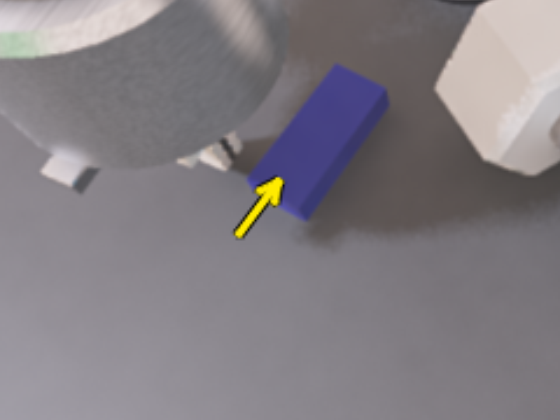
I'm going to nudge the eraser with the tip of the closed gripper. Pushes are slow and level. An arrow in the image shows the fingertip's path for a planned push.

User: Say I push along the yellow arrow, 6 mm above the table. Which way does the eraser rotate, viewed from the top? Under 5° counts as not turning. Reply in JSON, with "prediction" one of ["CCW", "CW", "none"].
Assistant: {"prediction": "none"}
